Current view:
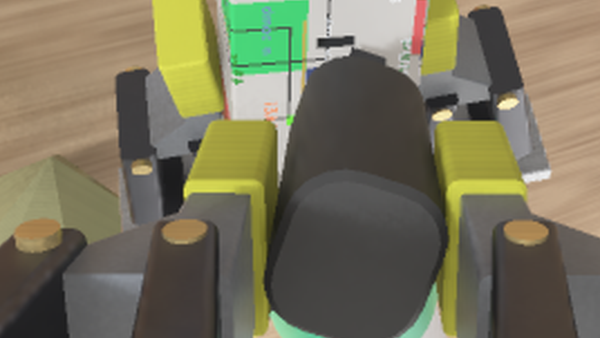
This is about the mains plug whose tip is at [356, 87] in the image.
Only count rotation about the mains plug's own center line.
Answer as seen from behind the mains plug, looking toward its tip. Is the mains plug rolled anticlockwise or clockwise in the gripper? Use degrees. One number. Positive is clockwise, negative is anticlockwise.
18.7
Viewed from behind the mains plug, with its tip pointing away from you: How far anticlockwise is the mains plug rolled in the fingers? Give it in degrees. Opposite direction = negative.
-18.7
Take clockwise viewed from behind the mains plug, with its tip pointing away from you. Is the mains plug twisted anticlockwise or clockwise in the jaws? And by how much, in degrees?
18.7 degrees clockwise
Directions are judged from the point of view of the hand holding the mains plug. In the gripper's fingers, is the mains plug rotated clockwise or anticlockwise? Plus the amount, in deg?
18.7 degrees clockwise
